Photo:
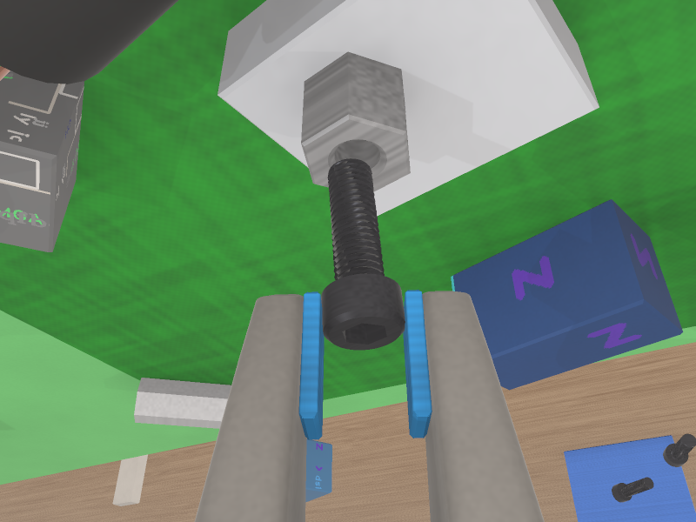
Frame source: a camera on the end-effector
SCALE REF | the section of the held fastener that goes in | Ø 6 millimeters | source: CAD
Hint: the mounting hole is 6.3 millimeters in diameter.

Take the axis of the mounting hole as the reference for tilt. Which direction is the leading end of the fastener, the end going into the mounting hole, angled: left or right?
left
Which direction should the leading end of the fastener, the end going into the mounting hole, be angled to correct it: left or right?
right
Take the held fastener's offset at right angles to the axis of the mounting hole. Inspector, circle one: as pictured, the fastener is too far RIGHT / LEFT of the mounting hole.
Left
